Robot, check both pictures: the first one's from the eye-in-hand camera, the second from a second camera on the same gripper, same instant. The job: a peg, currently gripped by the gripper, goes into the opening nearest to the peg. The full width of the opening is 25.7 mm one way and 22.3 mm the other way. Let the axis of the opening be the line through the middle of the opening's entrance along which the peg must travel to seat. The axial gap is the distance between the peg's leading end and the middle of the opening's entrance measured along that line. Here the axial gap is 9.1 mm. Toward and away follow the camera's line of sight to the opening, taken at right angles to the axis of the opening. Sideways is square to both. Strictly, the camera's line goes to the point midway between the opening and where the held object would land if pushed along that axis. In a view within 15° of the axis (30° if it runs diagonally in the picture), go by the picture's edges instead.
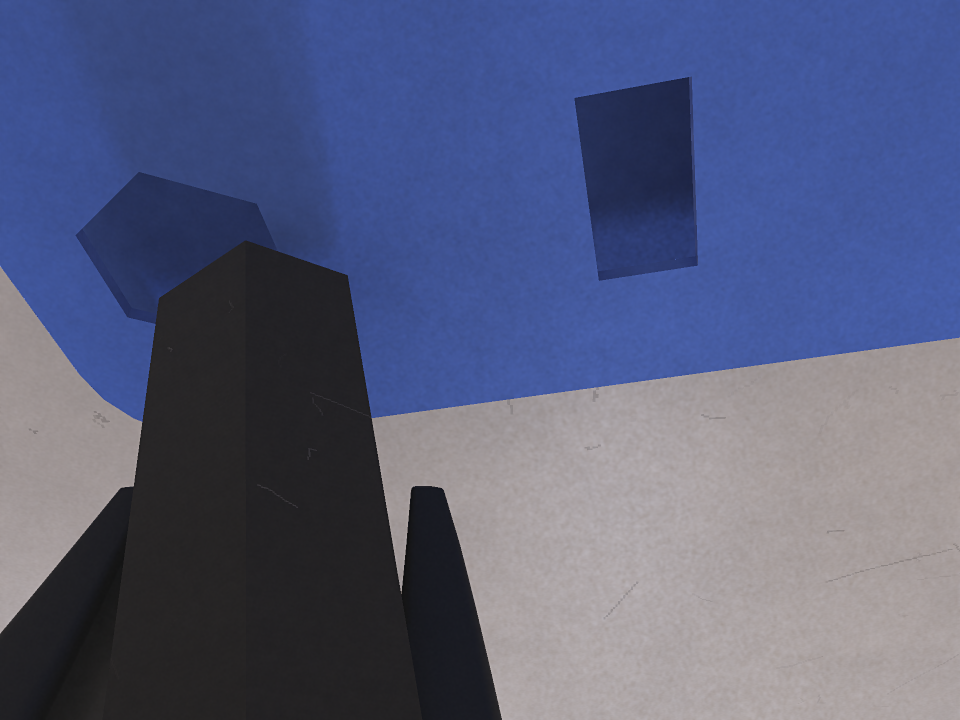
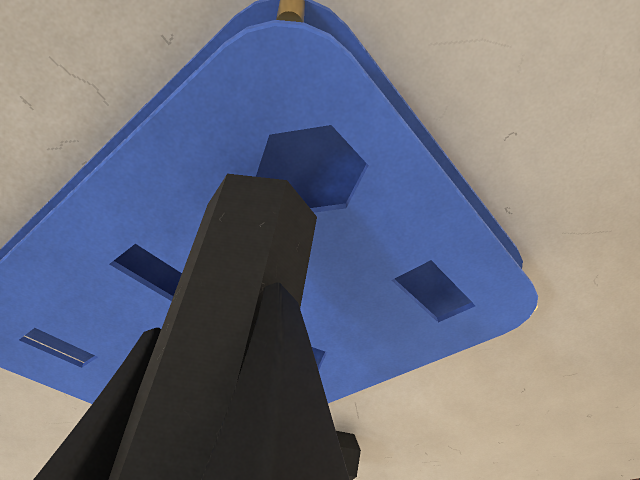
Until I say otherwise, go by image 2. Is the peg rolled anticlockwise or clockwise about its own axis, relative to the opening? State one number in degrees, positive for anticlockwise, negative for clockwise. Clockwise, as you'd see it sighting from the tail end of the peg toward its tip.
-11.3
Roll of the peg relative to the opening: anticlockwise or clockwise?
Clockwise
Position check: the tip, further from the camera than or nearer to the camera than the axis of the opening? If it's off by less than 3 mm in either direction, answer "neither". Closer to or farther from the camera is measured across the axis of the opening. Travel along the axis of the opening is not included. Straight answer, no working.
Further
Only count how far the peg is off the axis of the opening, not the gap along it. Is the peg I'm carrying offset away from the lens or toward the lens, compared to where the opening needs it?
It's offset away from the lens.
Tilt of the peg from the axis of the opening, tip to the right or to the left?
Right
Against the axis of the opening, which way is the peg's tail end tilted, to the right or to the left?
Left
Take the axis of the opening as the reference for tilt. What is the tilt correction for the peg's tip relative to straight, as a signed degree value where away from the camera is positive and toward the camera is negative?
+11.0°
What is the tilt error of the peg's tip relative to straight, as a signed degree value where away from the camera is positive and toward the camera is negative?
-11.0°
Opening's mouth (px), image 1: (188, 263)
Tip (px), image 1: (263, 329)
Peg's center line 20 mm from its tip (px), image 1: (267, 450)
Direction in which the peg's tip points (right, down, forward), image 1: [-0.21, -0.61, 0.76]
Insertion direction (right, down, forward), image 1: [0.00, -0.69, 0.72]
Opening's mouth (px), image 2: (310, 173)
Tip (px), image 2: (261, 210)
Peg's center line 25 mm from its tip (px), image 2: (232, 317)
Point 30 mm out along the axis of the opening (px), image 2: (307, 276)
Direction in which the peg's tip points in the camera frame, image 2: [0.14, -0.80, 0.58]
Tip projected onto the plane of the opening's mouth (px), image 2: (265, 184)
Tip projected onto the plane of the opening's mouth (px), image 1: (277, 279)
